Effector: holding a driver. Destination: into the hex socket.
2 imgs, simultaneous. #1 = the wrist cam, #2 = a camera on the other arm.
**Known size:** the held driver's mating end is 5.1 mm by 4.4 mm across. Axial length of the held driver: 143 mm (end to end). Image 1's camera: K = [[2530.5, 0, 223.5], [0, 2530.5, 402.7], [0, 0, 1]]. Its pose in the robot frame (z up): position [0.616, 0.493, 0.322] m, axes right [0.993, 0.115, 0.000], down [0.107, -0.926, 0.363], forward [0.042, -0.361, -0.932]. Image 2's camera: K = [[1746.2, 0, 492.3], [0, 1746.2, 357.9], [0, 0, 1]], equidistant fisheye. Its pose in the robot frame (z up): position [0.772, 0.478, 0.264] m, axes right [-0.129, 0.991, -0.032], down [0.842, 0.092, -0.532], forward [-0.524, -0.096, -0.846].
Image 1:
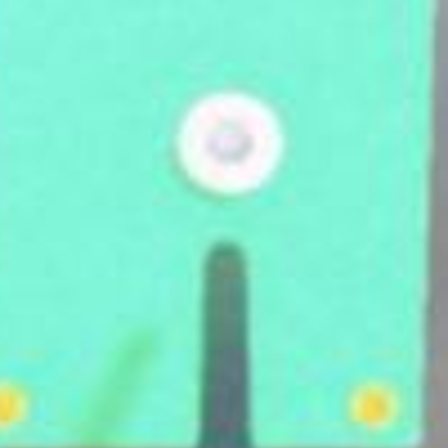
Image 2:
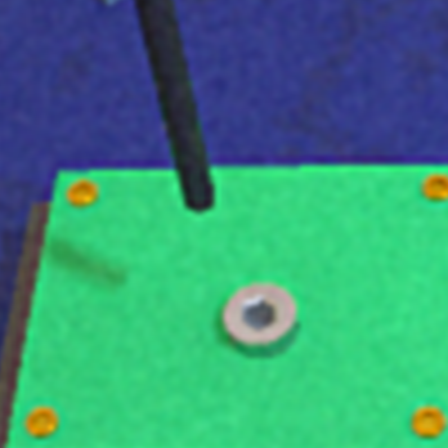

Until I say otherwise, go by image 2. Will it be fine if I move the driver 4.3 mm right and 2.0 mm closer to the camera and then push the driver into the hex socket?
Yes. It's already straight, so go ahead.
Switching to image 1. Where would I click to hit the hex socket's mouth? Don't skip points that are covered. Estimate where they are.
(230, 143)
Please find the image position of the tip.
(225, 258)
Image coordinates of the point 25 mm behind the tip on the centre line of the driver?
(225, 332)
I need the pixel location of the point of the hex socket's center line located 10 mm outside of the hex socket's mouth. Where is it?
(230, 166)
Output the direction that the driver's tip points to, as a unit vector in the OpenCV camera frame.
[0.00, -0.34, 0.94]
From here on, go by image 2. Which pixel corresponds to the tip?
(200, 202)
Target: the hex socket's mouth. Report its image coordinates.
(259, 313)
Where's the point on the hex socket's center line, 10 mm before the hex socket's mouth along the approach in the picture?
(250, 277)
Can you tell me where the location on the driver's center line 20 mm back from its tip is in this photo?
(179, 114)
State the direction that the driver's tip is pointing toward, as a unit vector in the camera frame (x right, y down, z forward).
[0.01, 0.53, 0.85]
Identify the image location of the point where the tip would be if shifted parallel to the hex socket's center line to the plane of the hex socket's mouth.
(230, 310)
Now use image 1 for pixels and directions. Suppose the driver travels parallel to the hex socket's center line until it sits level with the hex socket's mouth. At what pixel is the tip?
(225, 182)
